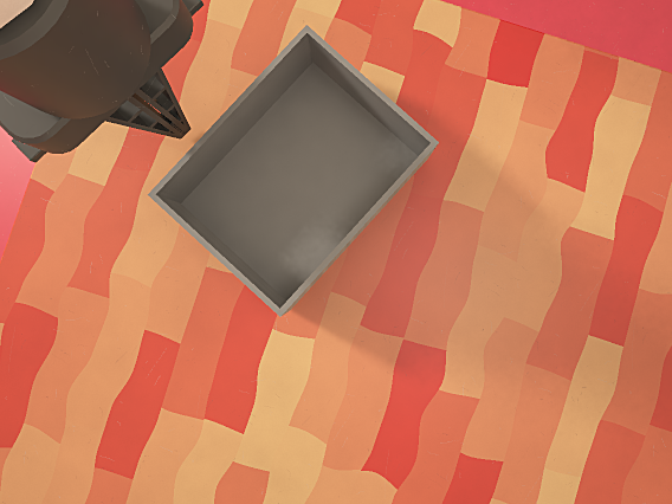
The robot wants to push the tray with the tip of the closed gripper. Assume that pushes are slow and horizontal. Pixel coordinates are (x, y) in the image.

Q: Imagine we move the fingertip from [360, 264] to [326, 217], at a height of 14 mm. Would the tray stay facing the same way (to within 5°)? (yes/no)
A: yes
